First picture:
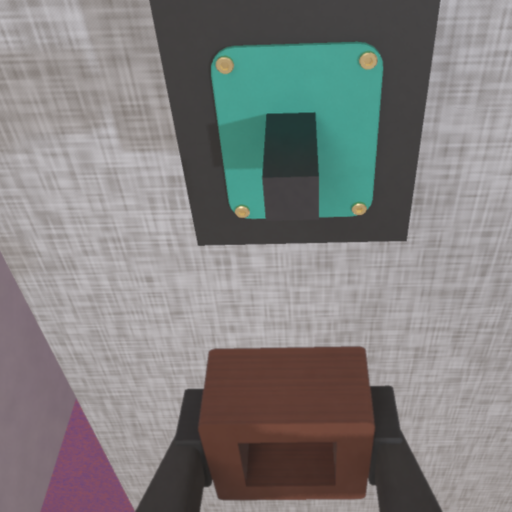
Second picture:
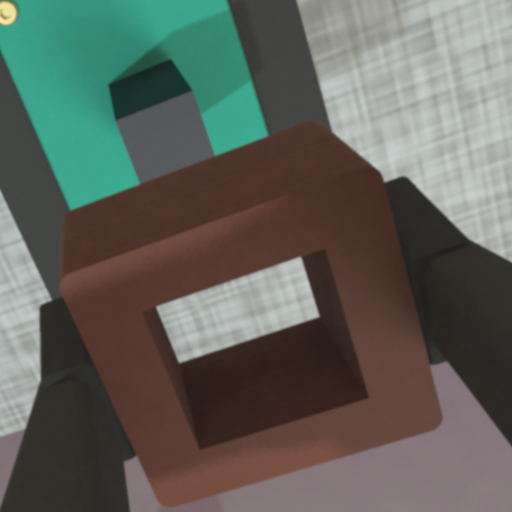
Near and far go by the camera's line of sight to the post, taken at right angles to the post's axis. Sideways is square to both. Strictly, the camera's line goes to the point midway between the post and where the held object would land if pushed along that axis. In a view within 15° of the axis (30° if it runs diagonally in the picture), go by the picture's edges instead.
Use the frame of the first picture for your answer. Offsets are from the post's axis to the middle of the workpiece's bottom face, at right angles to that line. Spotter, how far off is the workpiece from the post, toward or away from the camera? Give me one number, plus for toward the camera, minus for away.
-1.6 mm
